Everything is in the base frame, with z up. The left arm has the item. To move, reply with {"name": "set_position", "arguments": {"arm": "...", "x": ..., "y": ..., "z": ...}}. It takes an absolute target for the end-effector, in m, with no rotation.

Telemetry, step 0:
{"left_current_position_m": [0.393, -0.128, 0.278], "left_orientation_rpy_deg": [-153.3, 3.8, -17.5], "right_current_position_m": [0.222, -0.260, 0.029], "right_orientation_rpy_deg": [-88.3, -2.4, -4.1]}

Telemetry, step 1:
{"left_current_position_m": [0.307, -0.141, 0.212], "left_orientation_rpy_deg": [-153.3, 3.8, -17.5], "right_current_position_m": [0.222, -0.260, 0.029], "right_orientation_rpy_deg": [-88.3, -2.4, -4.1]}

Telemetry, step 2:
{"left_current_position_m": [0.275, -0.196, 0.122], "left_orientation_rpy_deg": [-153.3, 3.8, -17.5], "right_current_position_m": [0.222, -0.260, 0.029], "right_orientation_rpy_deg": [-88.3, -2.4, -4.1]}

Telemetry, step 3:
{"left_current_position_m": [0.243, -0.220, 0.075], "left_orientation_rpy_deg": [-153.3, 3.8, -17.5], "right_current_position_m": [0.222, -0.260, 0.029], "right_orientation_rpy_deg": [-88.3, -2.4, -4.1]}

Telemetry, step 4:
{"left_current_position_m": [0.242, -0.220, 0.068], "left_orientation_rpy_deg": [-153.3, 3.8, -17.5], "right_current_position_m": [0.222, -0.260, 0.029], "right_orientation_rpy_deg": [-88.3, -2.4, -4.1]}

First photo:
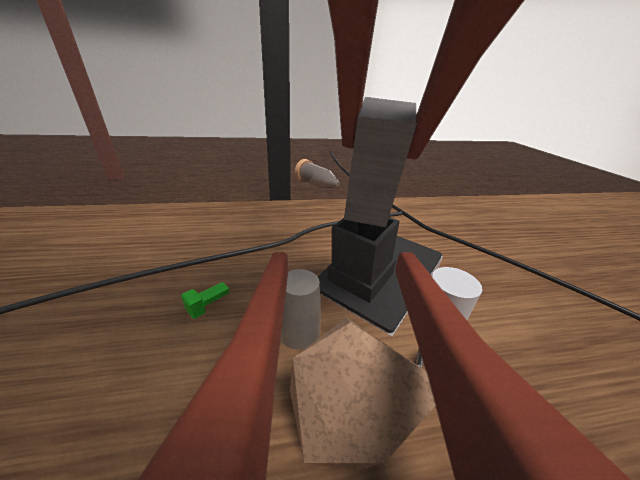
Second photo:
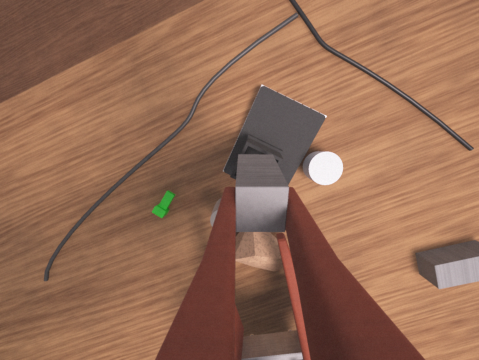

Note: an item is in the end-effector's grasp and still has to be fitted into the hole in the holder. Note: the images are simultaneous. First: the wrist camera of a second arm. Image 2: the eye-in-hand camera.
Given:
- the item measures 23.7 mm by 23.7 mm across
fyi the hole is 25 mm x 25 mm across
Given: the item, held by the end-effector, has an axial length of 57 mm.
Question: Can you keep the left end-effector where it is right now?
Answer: {"name": "set_position", "arguments": {"arm": "left", "x": 0.242, "y": -0.220, "z": 0.068}}
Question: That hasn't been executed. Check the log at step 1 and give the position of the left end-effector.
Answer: [0.307, -0.141, 0.212]
